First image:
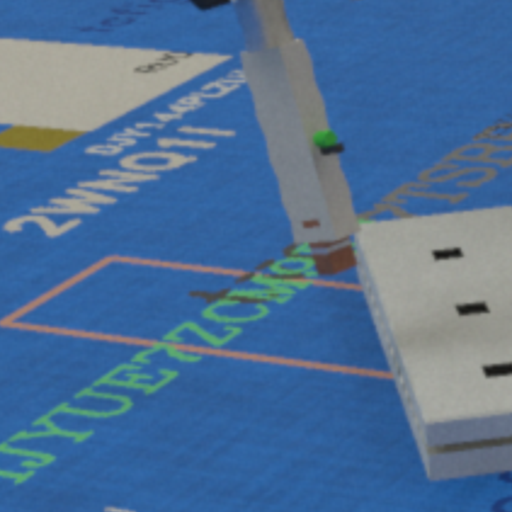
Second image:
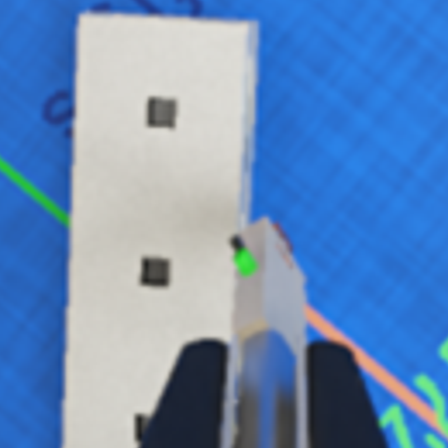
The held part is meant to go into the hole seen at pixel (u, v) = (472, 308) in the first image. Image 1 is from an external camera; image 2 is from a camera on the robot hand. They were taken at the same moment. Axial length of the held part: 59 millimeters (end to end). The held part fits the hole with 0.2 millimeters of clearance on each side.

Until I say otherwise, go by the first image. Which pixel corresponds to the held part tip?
[338, 270]
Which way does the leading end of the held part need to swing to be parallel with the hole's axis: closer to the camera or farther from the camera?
farther
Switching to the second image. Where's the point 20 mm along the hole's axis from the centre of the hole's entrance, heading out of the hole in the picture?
[111, 308]
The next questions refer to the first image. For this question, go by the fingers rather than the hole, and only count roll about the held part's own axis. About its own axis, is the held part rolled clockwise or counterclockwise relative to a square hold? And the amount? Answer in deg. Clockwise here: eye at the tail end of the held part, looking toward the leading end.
Hard to tell from this view: somewhere between 27° counterclockwise and 56° counterclockwise. I'd look again from closer, or from another side.
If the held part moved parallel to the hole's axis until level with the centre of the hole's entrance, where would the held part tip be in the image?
[344, 346]
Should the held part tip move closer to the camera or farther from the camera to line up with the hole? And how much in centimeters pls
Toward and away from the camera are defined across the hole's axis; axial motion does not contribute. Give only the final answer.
farther, 1.0 cm
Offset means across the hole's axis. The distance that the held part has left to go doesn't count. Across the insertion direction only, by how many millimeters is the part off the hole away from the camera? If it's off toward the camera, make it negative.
-10 mm
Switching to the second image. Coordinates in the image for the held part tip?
[272, 240]
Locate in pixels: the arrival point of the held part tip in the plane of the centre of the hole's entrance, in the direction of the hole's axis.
[286, 224]
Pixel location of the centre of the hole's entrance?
[155, 272]
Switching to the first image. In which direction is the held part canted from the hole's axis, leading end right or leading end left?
right
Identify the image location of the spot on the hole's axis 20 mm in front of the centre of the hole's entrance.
[461, 169]
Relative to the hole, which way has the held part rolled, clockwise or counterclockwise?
counterclockwise
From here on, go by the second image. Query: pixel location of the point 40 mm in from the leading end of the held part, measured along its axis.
[268, 403]
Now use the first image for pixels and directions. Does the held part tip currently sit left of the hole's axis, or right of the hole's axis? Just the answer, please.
left
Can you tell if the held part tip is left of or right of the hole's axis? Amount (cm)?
left, 1.8 cm
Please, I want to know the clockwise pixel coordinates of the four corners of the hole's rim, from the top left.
[454, 305], [485, 301], [490, 312], [459, 316]
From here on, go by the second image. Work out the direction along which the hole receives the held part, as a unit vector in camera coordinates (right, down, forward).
[0.13, -0.05, 0.99]
